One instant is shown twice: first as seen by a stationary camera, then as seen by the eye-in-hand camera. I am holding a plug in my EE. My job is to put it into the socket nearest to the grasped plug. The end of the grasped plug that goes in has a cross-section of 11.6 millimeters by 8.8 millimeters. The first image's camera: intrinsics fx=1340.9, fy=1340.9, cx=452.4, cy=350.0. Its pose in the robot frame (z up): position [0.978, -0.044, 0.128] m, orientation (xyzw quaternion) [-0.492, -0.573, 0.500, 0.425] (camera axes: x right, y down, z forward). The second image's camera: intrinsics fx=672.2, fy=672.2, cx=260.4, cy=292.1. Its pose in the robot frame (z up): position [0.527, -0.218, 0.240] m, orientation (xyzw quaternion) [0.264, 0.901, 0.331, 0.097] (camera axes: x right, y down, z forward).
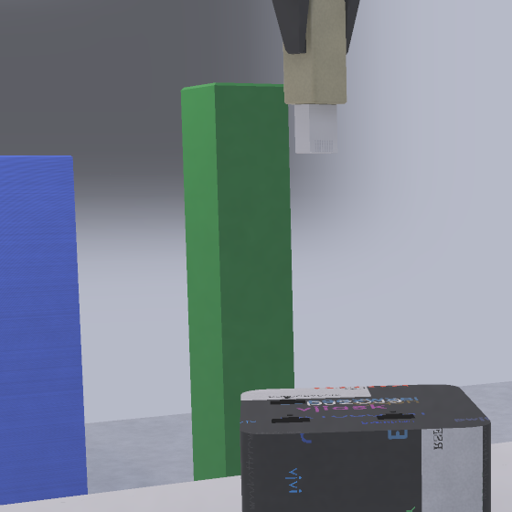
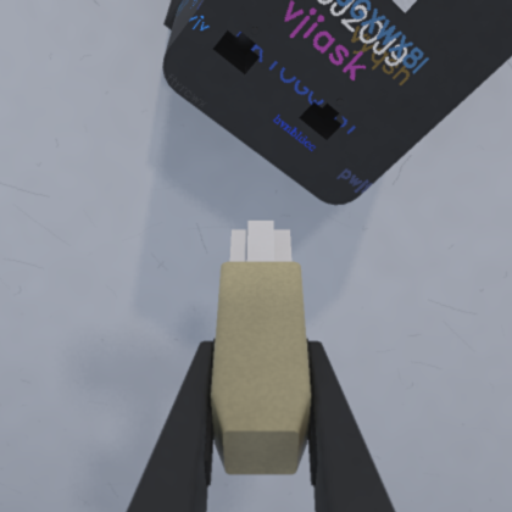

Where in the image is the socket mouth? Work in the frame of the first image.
[290, 420]

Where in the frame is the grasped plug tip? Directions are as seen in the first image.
[316, 153]

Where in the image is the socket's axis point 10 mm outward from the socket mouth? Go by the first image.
[290, 389]

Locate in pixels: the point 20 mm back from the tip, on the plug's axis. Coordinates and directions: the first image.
[315, 87]

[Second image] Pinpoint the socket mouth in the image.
[236, 52]

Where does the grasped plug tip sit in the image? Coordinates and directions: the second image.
[260, 242]

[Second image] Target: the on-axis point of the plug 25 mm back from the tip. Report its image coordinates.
[260, 327]

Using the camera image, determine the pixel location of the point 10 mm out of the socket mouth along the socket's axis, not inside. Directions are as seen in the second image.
[235, 66]

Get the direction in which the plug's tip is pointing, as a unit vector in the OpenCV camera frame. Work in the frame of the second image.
[0.00, -0.65, 0.76]

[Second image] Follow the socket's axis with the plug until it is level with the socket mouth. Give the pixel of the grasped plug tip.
[260, 75]

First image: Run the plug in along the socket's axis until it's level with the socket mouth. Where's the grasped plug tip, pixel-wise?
[321, 419]

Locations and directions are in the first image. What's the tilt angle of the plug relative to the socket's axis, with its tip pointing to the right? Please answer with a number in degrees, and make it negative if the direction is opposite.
0

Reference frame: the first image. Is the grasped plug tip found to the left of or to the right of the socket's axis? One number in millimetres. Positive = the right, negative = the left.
9.8

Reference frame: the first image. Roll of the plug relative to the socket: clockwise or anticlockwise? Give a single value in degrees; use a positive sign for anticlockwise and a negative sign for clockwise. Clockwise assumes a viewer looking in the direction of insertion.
40
